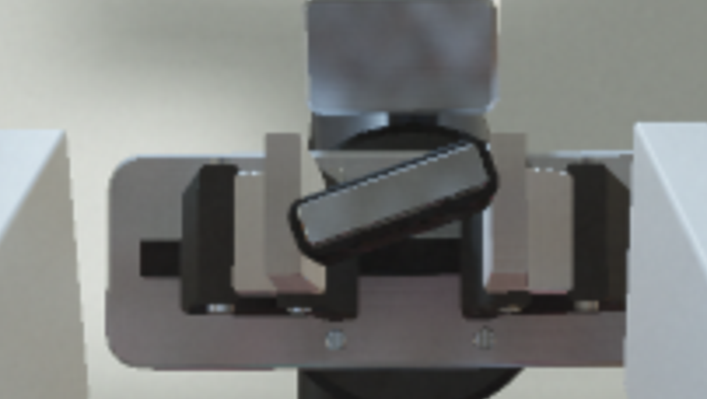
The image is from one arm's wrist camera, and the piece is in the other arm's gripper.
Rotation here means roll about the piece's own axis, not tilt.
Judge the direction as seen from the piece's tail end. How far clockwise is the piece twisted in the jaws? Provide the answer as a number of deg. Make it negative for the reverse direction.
19
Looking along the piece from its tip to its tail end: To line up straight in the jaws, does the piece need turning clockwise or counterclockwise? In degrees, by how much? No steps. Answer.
19 deg clockwise
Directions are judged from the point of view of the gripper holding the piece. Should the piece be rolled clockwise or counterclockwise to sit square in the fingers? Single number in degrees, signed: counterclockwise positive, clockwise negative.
19
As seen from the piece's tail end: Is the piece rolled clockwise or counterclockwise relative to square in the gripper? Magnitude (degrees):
19 deg clockwise
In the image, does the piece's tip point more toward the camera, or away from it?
Toward
